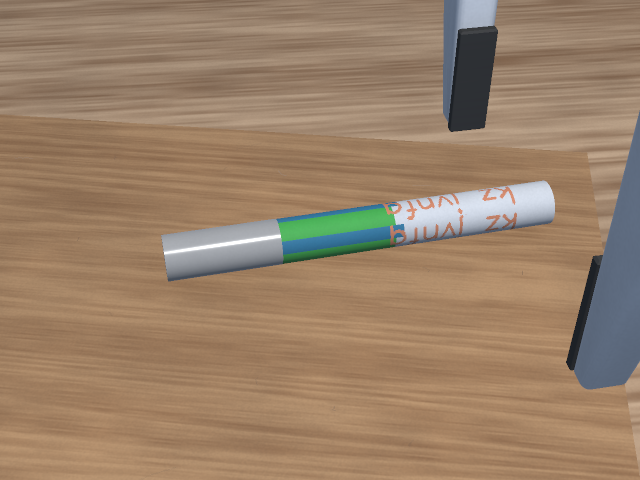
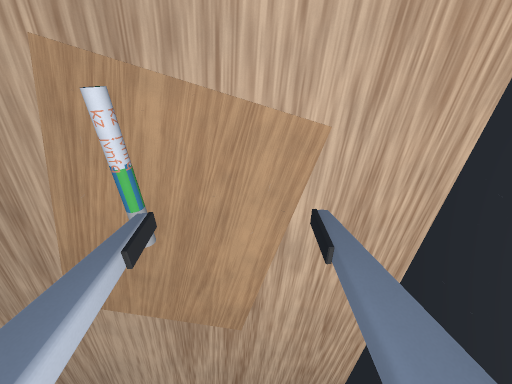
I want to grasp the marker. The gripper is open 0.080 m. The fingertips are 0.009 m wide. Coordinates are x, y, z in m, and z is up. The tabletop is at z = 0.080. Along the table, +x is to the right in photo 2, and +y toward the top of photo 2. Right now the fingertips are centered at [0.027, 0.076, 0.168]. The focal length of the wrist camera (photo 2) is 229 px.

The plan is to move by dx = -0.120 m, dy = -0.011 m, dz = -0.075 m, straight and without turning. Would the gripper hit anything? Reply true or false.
false

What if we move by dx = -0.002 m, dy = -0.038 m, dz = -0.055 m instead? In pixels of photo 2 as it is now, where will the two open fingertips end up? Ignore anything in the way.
[187, 218] and [286, 216]

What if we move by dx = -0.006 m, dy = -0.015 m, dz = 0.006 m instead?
[145, 249] and [298, 246]

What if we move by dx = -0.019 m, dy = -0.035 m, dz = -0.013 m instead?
[144, 252] and [270, 250]

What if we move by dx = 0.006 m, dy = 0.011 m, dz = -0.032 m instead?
[180, 174] and [310, 172]

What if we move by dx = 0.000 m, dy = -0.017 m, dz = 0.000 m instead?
[162, 245] and [307, 241]

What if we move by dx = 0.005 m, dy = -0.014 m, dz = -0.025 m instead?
[181, 213] and [306, 211]

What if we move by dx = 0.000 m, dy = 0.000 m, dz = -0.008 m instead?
[161, 210] and [307, 207]

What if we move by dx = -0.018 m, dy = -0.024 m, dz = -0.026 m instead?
[150, 226] and [271, 223]
